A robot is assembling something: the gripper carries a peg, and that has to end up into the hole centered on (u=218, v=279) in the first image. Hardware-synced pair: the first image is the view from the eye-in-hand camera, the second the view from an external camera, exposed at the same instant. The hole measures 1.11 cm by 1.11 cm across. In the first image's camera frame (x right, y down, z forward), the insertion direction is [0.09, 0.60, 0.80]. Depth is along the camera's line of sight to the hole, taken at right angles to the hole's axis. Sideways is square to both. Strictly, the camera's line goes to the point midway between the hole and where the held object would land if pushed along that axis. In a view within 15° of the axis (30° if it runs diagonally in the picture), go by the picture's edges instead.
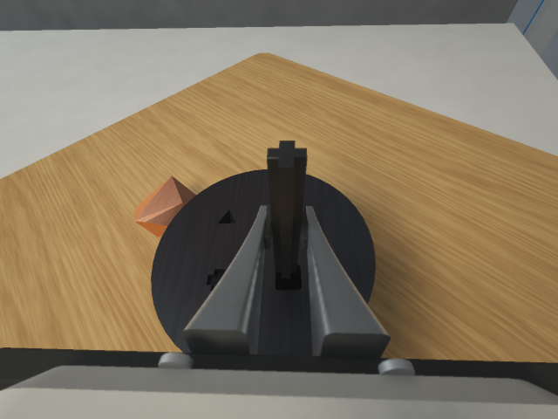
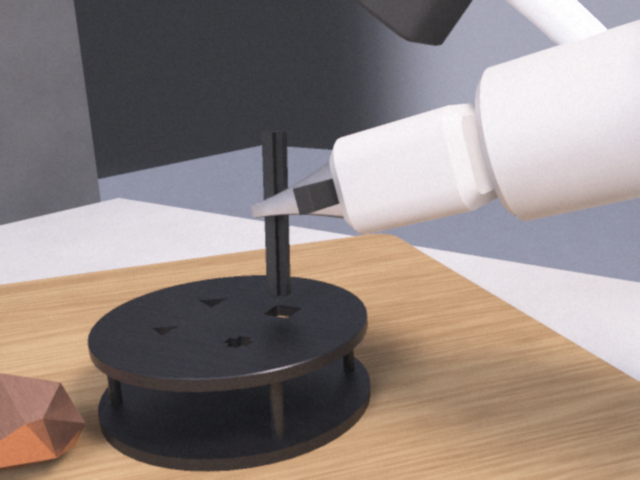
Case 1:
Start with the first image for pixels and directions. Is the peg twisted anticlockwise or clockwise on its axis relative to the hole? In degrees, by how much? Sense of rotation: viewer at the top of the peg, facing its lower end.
clockwise, 1°

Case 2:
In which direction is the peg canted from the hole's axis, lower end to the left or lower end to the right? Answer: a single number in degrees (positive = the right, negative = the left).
-4

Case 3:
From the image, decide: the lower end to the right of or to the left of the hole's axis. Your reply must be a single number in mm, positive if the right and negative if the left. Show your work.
Lower end at x=285, y=268, hole at x=218, y=279
Gap along the axis ≈ 8.0 mm
Pushed straight in, it lands at x=286, y=275
Its miss has a component of 64.0 px to the right
Scale that way ≈ 2.08 px/mm
Offset = 64.0 / 2.08 = 30.8 mm
Answer: +30.8

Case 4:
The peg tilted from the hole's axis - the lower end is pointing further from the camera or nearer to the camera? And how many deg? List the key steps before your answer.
Lower end at x=285, y=268
50 mm back along its center line: x=286, y=201
If it were straight, that would be at x=274, y=201
The difference has a component of 5.0 px nearer to the camera
At about 2.66 px/mm, that's 5.0 / 2.66 = 1.9 mm
Its top leans asin(1.9 / 50) = 2° that way, so its lower end points further from the camera
Answer: further, 2°
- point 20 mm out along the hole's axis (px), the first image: x=205, y=261
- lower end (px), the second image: x=278, y=293
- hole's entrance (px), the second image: x=238, y=341
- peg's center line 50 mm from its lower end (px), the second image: x=275, y=177
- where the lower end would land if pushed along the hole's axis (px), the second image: x=280, y=311
